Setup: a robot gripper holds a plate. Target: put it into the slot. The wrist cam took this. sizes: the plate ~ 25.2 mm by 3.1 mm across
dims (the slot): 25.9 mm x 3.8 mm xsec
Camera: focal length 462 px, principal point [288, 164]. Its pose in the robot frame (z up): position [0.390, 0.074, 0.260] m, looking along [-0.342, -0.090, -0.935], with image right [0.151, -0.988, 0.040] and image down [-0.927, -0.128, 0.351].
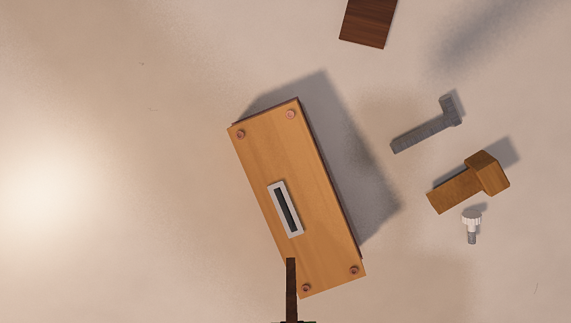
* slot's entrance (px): [285, 210]
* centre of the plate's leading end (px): [292, 289]
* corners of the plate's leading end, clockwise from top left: [286, 257], [295, 257], [297, 319], [289, 320]
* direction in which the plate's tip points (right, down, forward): [0.00, -0.27, 0.96]
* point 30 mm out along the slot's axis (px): [283, 227]
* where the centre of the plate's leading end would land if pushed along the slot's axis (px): [296, 218]

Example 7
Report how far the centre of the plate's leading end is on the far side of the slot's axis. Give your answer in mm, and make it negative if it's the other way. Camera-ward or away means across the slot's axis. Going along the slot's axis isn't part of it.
4.2

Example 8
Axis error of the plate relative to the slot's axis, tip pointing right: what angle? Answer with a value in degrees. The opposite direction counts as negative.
-2.3

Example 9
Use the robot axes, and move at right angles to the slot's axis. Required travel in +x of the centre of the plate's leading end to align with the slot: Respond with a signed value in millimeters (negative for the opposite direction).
3.7

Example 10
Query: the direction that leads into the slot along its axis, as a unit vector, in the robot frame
[-0.16, -0.10, -0.98]

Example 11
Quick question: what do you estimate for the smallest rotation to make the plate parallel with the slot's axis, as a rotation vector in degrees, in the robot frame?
[-3, 5, 0]

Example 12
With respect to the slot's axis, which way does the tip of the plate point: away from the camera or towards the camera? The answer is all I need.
towards

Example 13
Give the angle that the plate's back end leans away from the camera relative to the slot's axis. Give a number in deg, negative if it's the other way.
5.0

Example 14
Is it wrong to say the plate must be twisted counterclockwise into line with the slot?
No

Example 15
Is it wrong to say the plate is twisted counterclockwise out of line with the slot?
Yes
